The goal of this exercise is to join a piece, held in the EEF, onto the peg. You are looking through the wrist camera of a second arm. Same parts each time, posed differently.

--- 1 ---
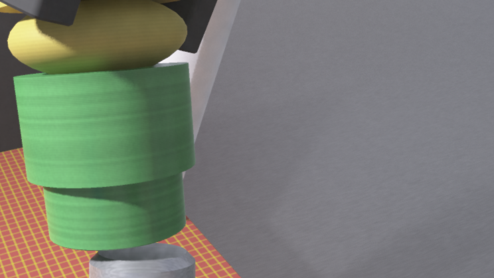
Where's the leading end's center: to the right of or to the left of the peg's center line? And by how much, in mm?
Left, 5.4 mm
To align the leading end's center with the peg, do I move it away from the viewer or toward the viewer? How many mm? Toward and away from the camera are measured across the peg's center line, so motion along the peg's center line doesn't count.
Toward, 3.6 mm
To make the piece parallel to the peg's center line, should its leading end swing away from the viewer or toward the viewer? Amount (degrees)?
Toward, 6 degrees
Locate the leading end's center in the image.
(118, 228)
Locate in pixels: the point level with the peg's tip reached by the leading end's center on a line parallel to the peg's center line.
(118, 248)

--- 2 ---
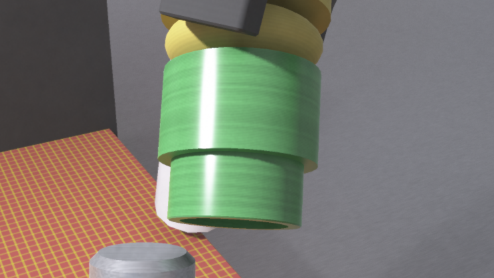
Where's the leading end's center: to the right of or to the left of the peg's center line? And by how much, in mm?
Right, 20.9 mm
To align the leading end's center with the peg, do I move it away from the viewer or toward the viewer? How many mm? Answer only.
Toward, 6.5 mm
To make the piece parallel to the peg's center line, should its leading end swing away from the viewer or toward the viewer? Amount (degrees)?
Away, 14 degrees
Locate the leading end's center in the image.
(233, 224)
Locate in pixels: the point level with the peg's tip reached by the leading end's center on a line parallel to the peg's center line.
(233, 245)

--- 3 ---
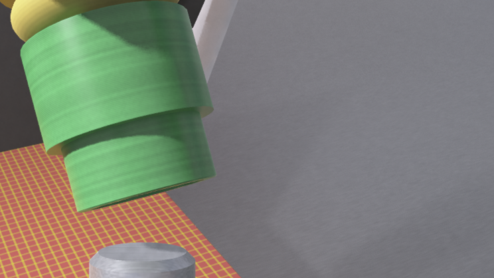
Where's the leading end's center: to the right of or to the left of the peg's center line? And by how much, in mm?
Right, 1.3 mm
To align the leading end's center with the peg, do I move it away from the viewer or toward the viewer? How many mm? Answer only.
Away, 2.9 mm
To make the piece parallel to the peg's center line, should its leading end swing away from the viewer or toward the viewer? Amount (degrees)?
Away, 9 degrees
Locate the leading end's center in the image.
(147, 194)
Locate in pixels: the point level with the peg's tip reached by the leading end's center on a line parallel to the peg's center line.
(148, 253)
